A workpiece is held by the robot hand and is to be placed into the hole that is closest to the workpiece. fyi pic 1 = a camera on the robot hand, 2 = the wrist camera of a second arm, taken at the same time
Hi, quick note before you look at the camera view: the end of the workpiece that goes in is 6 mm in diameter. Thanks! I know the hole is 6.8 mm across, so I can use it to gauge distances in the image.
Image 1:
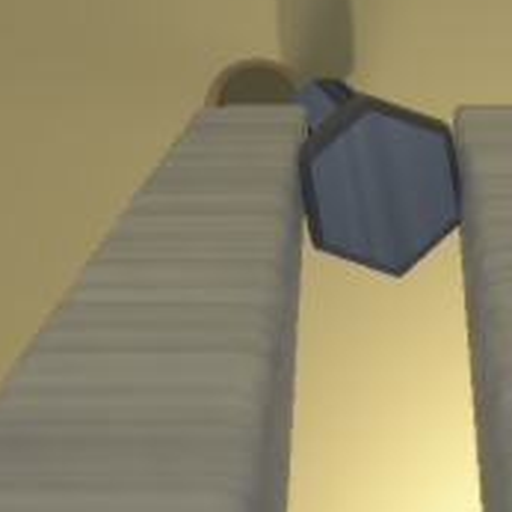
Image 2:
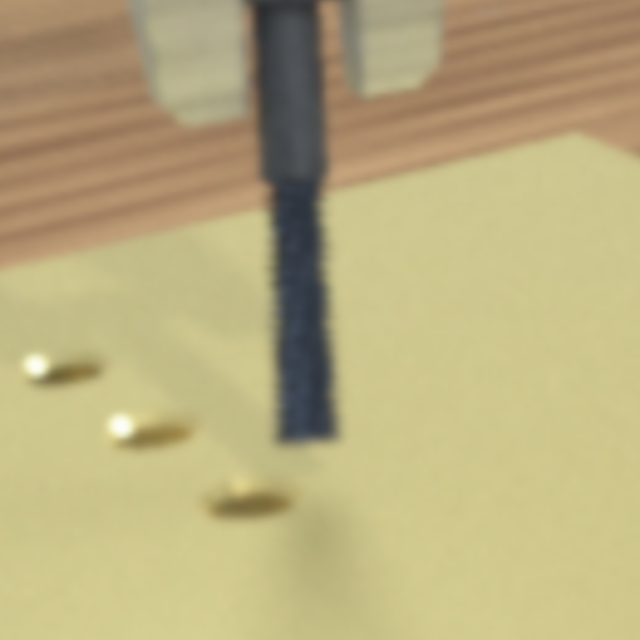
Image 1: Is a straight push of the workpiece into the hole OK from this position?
Not yet. Swing the workpiece's rear end 5° left and 16° farther from the camera, pivoting on its leading end. Move the workpiece 5 mm left and 1 mm farther from the camera. Then guide it straight in.
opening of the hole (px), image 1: (257, 109)
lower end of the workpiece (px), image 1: (326, 115)
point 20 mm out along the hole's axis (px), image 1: (243, 216)
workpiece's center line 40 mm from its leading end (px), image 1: (383, 188)
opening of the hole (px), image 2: (249, 498)
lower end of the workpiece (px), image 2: (308, 441)
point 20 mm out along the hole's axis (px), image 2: (230, 262)
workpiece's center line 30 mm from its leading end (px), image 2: (289, 71)
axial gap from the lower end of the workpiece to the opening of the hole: 3 mm
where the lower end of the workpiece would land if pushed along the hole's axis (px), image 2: (311, 481)
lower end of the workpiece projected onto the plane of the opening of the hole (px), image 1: (327, 99)
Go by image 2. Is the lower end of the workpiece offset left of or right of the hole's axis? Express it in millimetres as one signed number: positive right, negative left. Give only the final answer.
+5
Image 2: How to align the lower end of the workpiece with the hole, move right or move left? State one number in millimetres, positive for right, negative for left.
-5
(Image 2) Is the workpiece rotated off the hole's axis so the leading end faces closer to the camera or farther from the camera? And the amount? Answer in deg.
closer, 17°
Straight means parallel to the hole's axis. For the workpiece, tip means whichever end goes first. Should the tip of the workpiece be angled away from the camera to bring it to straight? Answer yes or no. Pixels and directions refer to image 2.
yes
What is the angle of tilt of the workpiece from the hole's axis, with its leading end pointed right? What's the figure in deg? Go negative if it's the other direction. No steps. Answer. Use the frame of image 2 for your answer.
-2
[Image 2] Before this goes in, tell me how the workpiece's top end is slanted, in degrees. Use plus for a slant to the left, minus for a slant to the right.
-2°
